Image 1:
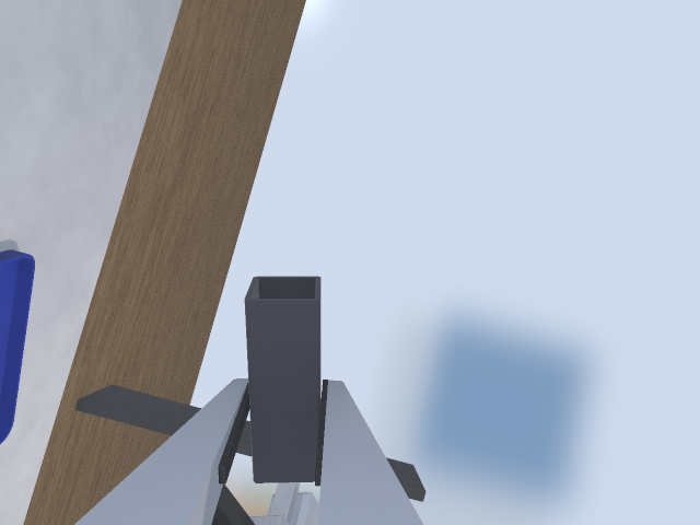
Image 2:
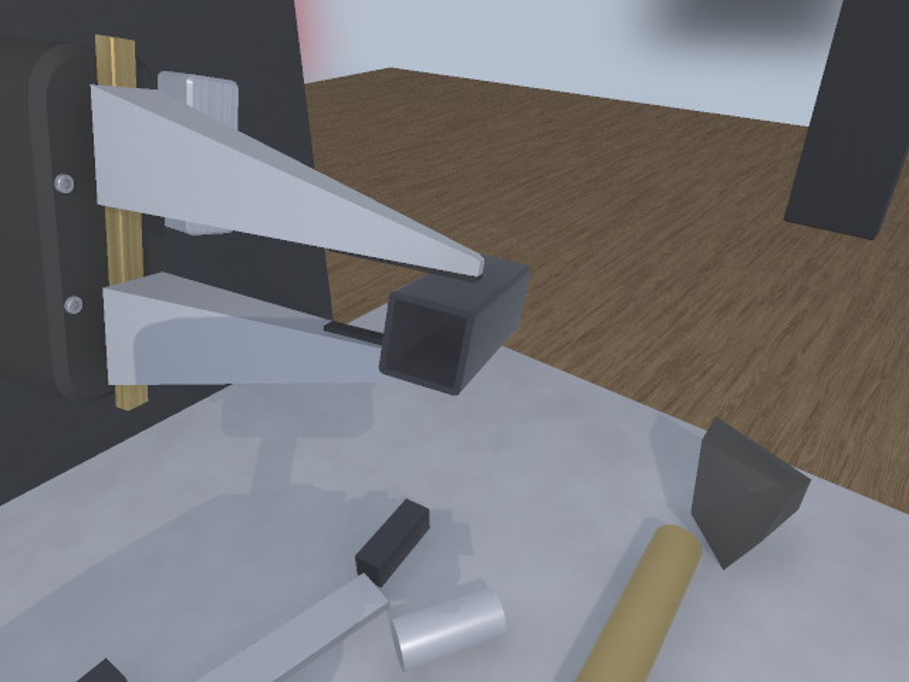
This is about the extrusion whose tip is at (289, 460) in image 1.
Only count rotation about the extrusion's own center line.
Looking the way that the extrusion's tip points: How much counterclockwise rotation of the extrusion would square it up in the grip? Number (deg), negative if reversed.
-2.4
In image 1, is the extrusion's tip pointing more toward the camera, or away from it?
Away
